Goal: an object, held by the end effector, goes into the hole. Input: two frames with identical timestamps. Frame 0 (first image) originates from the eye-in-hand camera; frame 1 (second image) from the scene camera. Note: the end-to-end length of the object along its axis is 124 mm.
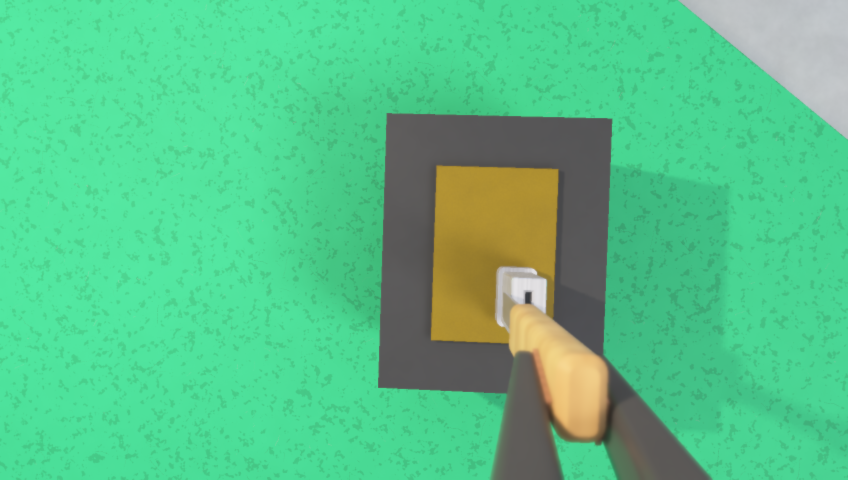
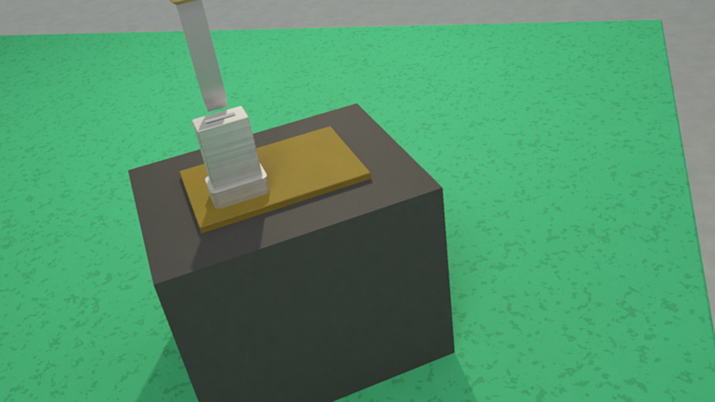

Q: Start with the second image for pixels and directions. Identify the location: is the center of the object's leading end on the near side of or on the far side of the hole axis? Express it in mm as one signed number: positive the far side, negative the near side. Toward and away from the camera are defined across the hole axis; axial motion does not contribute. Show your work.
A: The second image: tip at (217, 109), hole at (219, 118)
The first image: tip at (503, 304), hole at (528, 307)
Let g be the gap along the axis, d the offset away from the second image's camera, and s the offset to the right in the second image
s ≈ 0.2 mm
In the second image it looks 4.6 mm out along the axis: 0.91 g + 0.41 d = 4.6
In the first image it looks -8.8 mm out along the axis: 0.22 g - 0.81 d - 0.55 s = -8.8
Solving: g = 0.2 mm, d = 10.8 mm
=> 10.8
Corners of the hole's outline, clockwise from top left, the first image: (525, 292), (532, 292), (531, 323), (524, 323)
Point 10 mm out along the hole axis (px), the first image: (532, 311)
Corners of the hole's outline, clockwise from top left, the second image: (205, 120), (232, 113), (233, 115), (206, 123)
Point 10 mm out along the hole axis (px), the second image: (214, 99)
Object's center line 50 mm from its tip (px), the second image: (191, 11)
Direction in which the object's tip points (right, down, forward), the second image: [0.13, 0.83, 0.55]
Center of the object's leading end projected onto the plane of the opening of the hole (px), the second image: (217, 109)
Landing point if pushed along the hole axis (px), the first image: (503, 304)
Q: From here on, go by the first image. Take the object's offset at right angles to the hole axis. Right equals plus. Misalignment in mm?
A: -10.7 mm
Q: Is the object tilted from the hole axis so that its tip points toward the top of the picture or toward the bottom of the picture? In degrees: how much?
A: 0°
